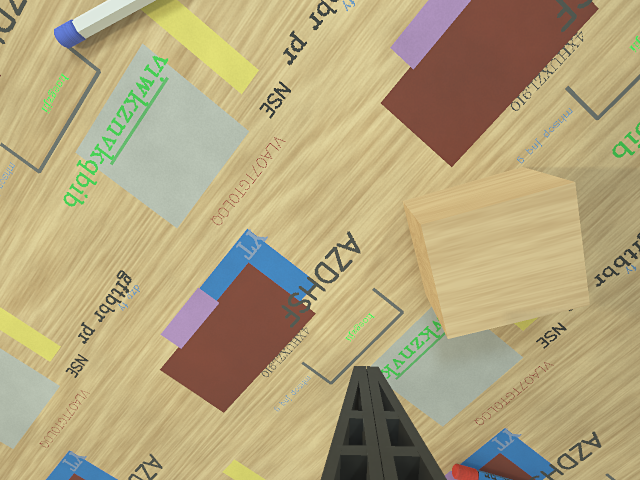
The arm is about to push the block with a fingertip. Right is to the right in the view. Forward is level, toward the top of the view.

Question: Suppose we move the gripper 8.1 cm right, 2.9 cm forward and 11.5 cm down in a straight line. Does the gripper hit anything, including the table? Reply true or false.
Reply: true
